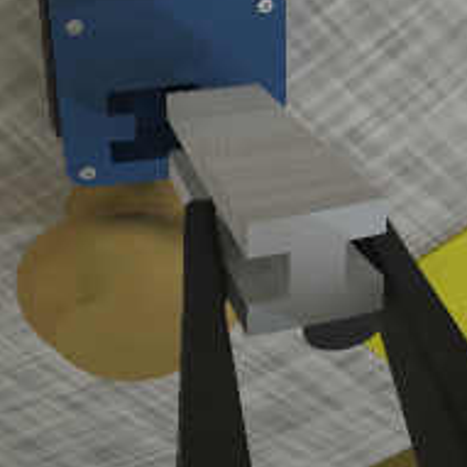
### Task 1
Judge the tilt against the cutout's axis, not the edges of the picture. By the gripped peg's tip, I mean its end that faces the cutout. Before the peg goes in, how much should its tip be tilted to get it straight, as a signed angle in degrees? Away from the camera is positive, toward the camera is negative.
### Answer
-14°
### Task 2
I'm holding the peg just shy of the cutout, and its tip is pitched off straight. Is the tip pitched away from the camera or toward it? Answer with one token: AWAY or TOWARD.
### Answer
AWAY
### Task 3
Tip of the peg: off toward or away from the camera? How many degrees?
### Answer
Away, 14°
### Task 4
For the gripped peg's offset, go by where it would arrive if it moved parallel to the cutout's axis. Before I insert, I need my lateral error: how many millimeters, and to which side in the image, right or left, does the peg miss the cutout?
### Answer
13 mm, right
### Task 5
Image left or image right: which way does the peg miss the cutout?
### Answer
Image right
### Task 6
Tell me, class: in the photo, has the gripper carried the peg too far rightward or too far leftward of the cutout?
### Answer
It has carried it too far rightward.
